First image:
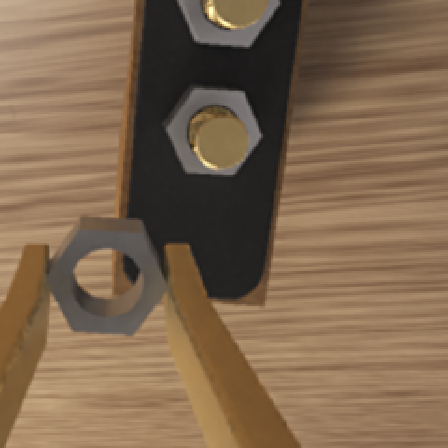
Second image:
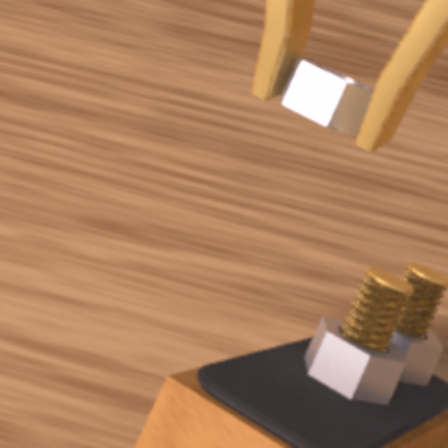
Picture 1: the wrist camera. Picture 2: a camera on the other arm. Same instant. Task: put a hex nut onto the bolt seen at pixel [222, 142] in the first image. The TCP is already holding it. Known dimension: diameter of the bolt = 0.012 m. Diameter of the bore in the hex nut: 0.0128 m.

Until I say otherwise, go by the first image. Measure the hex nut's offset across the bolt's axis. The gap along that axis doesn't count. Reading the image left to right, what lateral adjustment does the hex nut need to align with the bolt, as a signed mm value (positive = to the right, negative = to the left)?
+24.6 mm
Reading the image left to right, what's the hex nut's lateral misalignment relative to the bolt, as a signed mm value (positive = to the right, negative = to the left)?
-24.6 mm
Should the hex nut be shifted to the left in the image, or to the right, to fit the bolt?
It should be shifted to the right.
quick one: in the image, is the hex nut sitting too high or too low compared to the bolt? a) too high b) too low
b
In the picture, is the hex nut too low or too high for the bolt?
It's too low in the picture.
